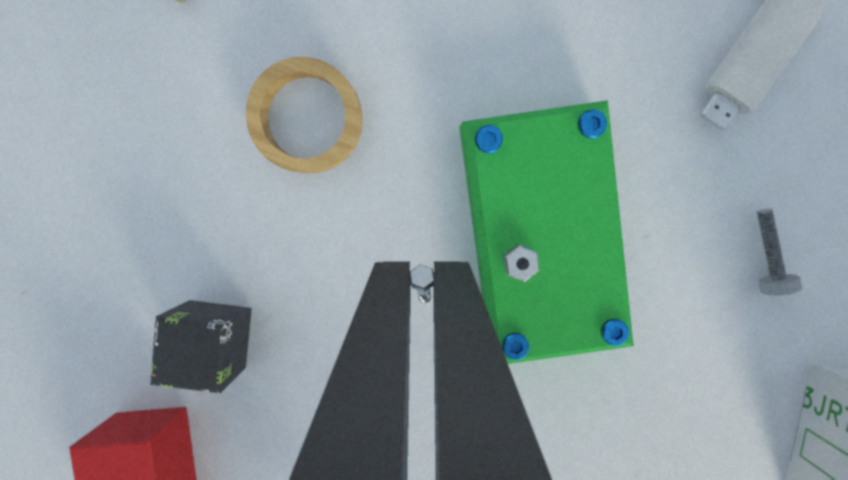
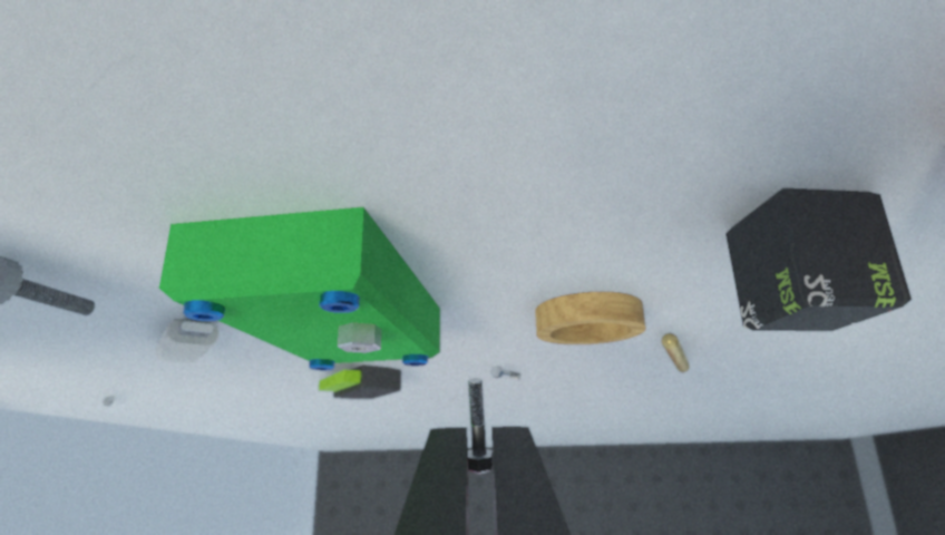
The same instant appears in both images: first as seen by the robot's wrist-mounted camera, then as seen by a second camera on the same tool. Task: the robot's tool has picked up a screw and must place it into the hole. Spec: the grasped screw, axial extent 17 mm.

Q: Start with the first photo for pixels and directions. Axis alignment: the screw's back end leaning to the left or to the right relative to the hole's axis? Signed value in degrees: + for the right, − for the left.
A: -2

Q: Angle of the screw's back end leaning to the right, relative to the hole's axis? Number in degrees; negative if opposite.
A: -2

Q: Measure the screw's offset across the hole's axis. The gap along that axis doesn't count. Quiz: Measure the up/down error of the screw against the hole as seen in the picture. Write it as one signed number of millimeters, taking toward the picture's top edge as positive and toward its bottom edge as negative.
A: -6.6 mm

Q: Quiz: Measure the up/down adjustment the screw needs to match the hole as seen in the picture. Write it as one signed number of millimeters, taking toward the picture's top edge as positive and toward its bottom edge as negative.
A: +6.6 mm

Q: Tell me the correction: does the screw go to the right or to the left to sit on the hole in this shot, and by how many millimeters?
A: To the right, 23.8 millimeters

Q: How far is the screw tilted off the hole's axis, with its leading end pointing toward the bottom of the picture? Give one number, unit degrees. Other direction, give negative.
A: 26

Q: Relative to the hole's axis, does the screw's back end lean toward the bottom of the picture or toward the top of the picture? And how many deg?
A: 26 degrees up
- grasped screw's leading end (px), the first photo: (425, 297)
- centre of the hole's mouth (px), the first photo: (522, 263)
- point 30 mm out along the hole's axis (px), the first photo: (553, 288)
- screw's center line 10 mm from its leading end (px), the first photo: (423, 286)
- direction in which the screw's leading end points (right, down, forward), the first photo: [0.04, 0.35, 0.94]
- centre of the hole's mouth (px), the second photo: (359, 348)
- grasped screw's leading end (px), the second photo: (475, 380)
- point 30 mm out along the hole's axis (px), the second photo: (351, 506)
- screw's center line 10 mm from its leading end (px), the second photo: (478, 430)
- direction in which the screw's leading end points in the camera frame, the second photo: [-0.06, -0.99, -0.10]
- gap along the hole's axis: 8.0 mm
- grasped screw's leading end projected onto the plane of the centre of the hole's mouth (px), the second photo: (474, 338)
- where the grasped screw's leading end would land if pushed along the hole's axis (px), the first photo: (424, 290)

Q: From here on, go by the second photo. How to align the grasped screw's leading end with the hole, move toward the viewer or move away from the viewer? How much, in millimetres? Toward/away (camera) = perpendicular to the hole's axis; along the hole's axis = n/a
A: 9.2 mm away

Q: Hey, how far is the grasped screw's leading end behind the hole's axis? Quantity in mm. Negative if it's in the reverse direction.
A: -9.2

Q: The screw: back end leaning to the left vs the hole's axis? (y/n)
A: no

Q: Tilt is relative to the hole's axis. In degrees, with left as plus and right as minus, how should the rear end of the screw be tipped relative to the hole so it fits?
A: +5°
